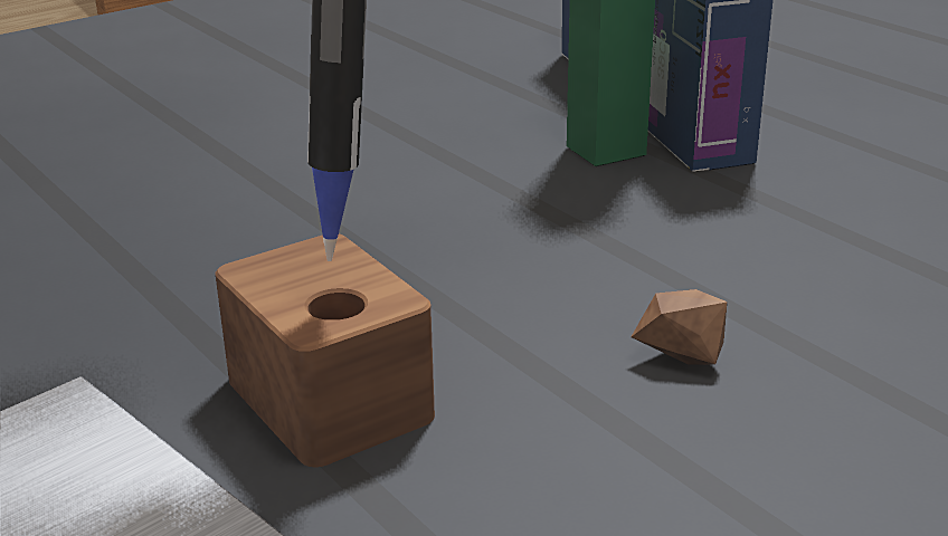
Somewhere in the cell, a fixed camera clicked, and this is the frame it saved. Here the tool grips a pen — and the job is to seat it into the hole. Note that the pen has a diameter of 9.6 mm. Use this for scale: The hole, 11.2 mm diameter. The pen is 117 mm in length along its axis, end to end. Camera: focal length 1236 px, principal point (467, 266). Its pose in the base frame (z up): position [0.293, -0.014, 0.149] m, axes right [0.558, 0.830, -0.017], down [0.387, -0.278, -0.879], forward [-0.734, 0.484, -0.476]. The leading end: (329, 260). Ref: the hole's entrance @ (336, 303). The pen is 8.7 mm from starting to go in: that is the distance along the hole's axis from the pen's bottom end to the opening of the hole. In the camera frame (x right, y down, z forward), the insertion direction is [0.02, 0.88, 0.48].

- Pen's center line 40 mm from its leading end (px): (337, 61)
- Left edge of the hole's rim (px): (307, 306)
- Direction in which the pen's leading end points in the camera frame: [-0.08, 0.89, 0.44]
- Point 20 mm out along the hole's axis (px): (329, 212)
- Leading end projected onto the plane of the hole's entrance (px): (332, 299)
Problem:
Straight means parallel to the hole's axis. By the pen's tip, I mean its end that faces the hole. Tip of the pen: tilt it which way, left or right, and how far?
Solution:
6° to the right
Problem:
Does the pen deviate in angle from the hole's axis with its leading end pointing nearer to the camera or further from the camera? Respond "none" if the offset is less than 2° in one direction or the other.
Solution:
none
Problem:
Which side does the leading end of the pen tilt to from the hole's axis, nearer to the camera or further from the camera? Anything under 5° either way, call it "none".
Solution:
none
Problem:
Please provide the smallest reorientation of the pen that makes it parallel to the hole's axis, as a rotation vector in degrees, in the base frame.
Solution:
[6, -1, 0]
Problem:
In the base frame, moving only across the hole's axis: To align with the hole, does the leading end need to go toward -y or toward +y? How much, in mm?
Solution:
-y, 0.3 mm
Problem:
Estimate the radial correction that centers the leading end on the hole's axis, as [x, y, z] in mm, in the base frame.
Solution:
[2.1, -0.3, 0.0]
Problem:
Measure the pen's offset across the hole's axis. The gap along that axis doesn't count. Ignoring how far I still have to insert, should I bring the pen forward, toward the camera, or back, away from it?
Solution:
I should bring it forward.
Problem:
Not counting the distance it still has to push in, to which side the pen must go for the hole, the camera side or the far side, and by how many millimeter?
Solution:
To the camera side, 2.0 mm.
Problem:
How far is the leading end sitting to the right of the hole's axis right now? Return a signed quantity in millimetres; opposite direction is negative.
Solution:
-0.7
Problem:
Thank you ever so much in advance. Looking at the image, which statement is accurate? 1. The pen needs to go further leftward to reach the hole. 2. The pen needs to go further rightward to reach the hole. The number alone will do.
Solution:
2
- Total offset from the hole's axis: 2.1 mm
